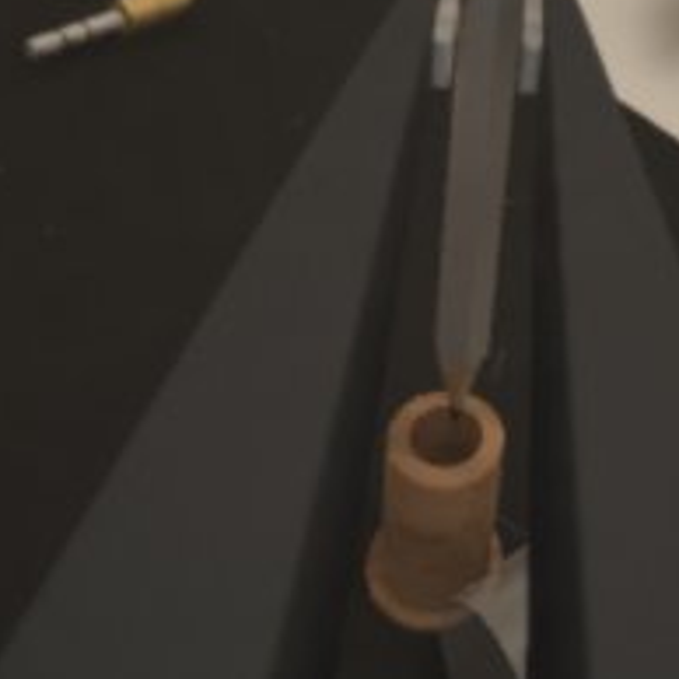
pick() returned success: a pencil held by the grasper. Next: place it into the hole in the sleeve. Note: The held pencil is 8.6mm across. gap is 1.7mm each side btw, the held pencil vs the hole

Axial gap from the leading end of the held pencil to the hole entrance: 6 mm
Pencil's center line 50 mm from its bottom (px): (478, 152)
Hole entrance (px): (446, 435)
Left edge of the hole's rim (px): (408, 433)

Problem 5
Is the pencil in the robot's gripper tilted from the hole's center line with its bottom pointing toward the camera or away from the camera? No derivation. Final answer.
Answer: Away

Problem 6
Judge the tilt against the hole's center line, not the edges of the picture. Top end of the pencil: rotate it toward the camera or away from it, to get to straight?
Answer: Away

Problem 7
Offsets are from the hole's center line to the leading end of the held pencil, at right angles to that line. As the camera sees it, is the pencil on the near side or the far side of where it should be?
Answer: the near side

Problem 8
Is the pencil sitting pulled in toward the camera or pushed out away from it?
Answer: Pulled in toward the camera, 3 mm.
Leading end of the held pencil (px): (454, 419)
